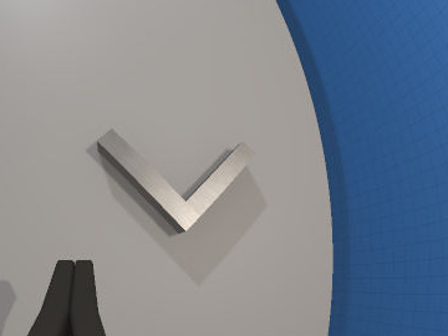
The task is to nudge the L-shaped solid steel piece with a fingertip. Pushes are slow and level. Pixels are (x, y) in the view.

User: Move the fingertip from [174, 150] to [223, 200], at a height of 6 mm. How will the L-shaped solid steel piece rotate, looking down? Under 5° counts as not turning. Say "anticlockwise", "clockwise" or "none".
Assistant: clockwise
